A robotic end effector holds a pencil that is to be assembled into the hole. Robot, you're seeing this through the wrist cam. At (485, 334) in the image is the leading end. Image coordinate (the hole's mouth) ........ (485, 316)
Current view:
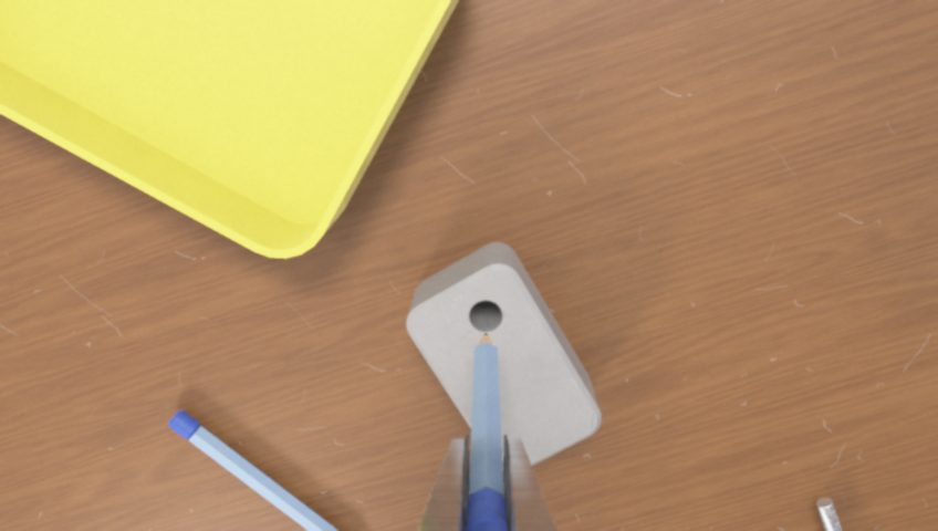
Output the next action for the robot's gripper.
It's lined up and straight, so push it straight in.
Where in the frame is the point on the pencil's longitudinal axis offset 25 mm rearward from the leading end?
(486, 367)
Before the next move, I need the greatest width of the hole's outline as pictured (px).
33 px
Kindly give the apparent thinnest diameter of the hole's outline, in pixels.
31 px
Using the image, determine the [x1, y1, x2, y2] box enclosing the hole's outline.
[469, 300, 502, 332]
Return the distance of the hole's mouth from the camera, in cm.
24.3 cm
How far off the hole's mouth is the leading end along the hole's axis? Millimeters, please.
14.7 mm
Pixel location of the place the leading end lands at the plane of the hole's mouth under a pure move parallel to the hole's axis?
(485, 317)
